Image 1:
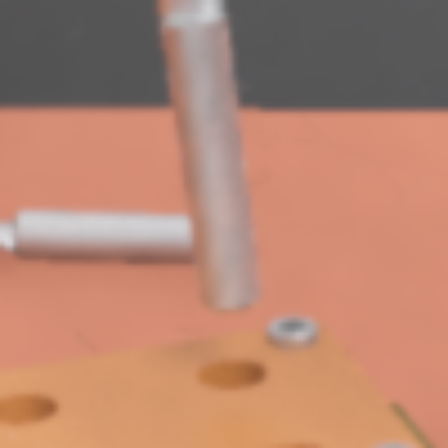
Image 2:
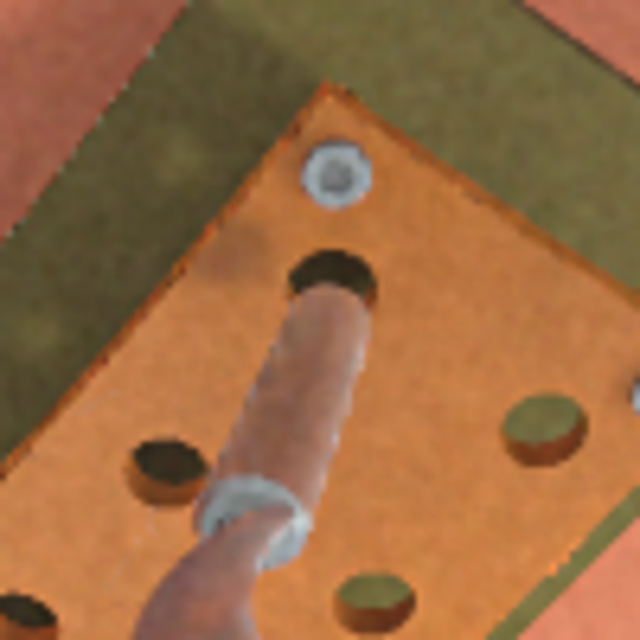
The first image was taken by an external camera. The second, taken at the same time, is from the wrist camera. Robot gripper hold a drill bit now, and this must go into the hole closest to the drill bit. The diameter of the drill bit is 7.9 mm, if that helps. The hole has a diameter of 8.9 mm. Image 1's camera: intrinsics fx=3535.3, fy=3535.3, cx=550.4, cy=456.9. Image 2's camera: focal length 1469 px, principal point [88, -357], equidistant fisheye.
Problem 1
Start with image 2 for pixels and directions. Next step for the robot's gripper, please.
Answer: Tilt the drill bit's back end 7° to the right, pivoting on its leading end. Shift the drill bit 1 mm away from the viewer. Then slide it straight in.
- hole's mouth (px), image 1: [232, 374]
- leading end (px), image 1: [232, 304]
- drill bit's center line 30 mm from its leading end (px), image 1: [200, 72]
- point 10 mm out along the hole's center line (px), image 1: [227, 301]
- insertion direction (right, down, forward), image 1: [0.02, 0.90, 0.44]
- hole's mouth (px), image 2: [331, 291]
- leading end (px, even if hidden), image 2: [329, 321]
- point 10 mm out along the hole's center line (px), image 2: [328, 333]
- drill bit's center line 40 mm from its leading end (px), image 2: [239, 547]
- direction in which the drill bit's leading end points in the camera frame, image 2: [0.29, 0.05, 0.95]
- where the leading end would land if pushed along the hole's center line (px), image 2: [332, 282]
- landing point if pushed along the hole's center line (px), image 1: [236, 372]
